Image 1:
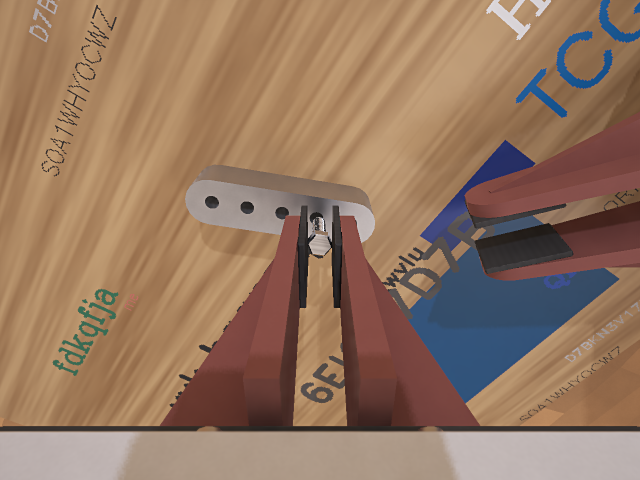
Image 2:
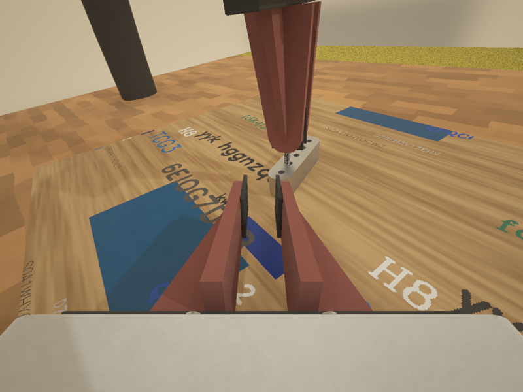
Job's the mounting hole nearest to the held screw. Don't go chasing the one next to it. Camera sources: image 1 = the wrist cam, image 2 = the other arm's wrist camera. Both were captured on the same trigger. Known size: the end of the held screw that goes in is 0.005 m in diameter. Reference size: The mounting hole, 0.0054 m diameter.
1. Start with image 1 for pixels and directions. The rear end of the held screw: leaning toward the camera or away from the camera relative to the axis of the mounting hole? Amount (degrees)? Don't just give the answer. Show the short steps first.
Tip at [318, 222]
20 mm back along its center line: [319, 243]
If it were straight, that would be at [318, 248]
The difference has a component of 4.6 px toward the camera
At about 2.49 px/mm, that's 4.6 / 2.49 = 1.8 mm
Its rear end leans asin(1.8 / 20) = 5° that way, so its tip points away from the camera
Answer: toward, 5°
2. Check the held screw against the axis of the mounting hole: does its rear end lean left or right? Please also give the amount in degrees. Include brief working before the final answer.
Tip at [318, 222]
20 mm back along its center line: [319, 243]
If it were straight, that would be at [318, 248]
The difference has a component of 1.0 px right
At about 2.86 px/mm, that's 1.0 / 2.86 = 0.3 mm
Its rear end leans asin(0.3 / 20) = 1° that way, so its tip points left
Answer: right, 1°
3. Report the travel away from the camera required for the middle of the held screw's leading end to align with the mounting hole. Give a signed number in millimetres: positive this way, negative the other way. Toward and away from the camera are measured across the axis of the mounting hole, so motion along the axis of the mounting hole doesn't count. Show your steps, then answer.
Image 1: tip at [318, 222], mounting hole at [316, 218]
Image 2: tip at [286, 163], mounting hole at [289, 163]
Let g be the gap along the axis, d the offset away from image 1's camera, and s the offset to the right in image 1
s ≈ 1.0 mm
In image 1 it looks 1.6 mm out along the axis: 0.44 g + 0.9 d - 0.01 s = 1.6
In image 2 it looks 0.1 mm out along the axis: 0.86 g + 0.15 d - 0.48 s = 0.1
Solving: g = 0.4 mm, d = 1.6 mm
Answer: -1.6
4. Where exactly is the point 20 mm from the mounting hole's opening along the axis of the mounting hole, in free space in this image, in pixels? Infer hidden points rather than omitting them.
[315, 243]
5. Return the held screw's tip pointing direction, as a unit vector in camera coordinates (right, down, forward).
[-0.02, -0.40, 0.92]
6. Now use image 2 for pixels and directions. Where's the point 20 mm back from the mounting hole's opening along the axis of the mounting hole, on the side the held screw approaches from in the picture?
[288, 139]
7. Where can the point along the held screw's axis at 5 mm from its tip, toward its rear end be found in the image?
[287, 157]
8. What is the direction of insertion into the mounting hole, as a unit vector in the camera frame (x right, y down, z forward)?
[0.11, 0.79, 0.61]
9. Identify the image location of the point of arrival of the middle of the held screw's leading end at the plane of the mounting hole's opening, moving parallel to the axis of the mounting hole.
[286, 163]
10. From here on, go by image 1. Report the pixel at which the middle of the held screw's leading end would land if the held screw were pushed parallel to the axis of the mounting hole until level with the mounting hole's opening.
[318, 222]
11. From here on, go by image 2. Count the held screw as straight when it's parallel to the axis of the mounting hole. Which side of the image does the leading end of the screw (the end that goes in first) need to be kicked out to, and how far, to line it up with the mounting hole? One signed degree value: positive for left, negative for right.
-5°
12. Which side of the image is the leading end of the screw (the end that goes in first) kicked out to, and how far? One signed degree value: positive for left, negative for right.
5°
